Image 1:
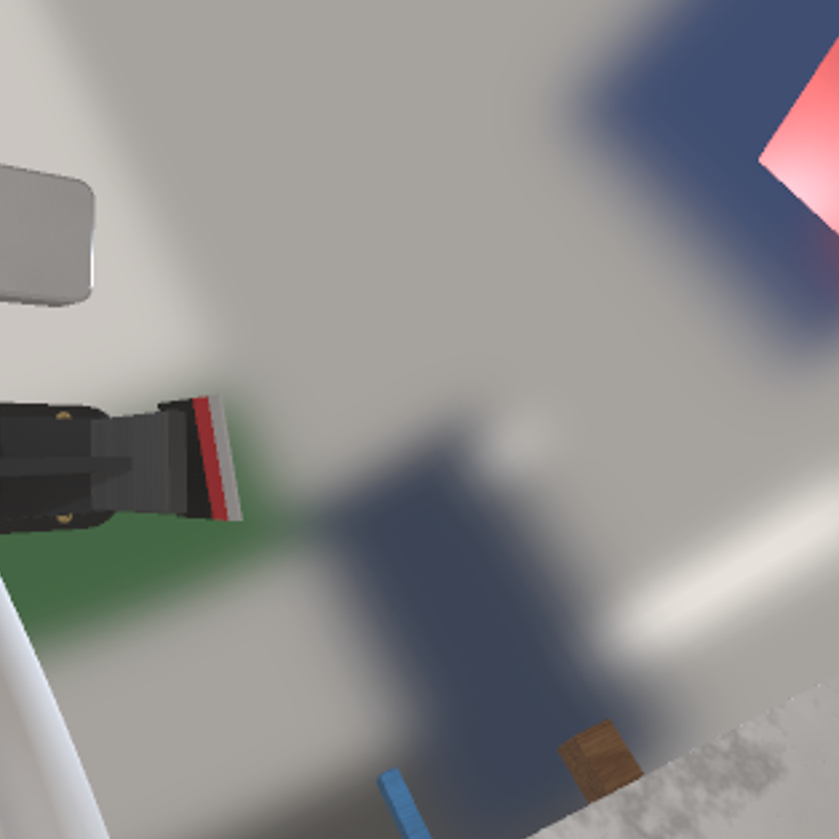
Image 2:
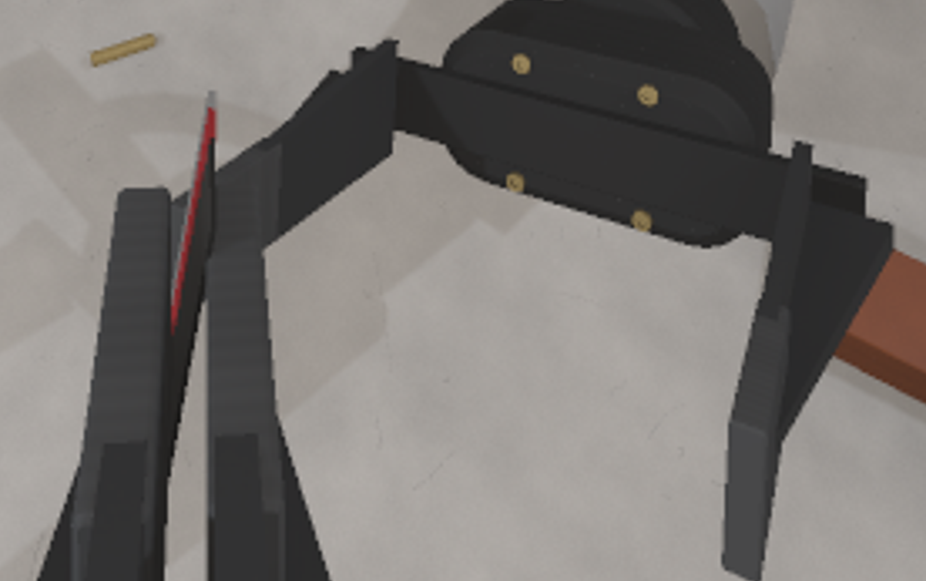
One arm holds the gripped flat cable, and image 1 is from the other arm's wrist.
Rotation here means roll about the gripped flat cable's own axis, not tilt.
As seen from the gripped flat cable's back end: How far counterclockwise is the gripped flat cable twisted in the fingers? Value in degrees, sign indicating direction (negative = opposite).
-10

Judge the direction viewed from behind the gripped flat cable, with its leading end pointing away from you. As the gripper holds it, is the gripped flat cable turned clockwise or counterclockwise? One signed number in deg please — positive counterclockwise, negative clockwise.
-10

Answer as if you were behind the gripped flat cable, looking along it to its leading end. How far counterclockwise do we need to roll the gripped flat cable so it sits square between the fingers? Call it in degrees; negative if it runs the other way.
+10

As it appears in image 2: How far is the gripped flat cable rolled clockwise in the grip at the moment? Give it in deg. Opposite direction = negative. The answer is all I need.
+10
